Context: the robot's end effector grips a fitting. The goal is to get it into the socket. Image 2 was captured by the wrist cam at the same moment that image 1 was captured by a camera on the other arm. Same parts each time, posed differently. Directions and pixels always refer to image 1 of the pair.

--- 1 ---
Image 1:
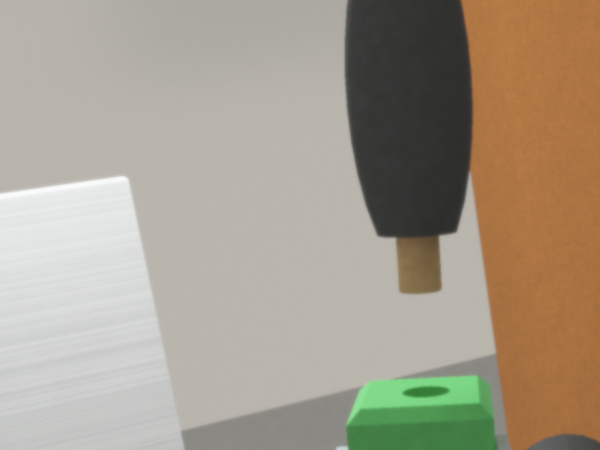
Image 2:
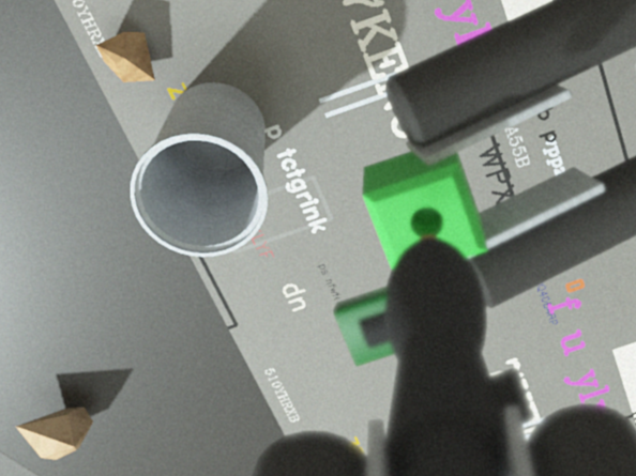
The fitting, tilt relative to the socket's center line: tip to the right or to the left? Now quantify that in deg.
0 degrees
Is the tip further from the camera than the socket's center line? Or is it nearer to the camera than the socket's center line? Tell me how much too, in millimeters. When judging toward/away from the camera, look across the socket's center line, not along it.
0.0 mm
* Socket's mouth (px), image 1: [426, 391]
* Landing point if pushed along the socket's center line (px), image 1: [426, 391]

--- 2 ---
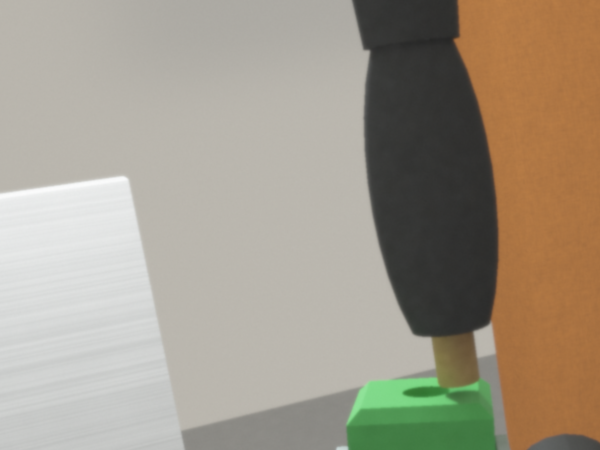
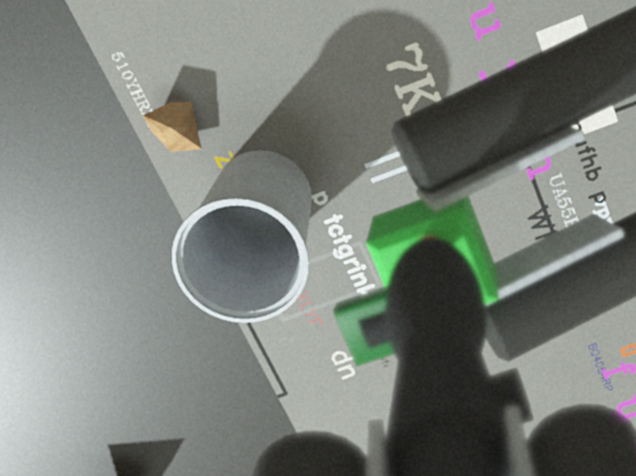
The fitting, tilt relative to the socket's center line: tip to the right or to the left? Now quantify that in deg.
5 degrees right
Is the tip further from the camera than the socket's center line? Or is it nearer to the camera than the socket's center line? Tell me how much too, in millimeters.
0.9 mm nearer
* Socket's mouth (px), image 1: [426, 391]
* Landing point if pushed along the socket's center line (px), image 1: [459, 391]

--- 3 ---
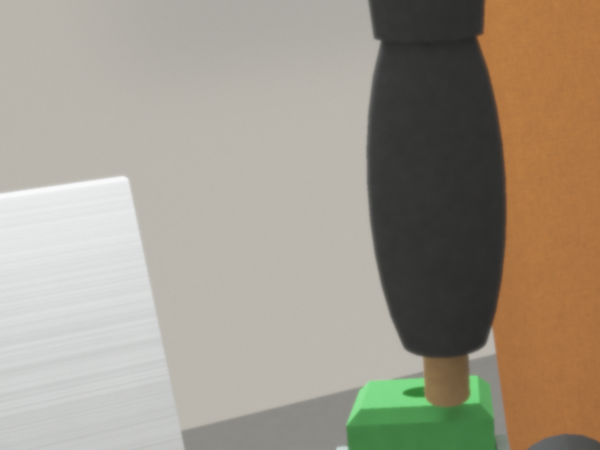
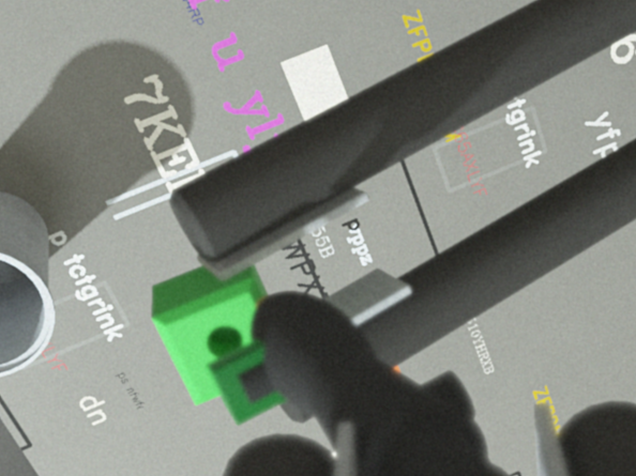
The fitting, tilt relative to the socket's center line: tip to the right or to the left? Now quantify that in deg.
0 degrees
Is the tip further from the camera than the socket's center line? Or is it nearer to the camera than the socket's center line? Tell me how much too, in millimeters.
8.2 mm nearer
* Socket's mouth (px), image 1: [426, 391]
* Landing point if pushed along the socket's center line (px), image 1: [448, 408]
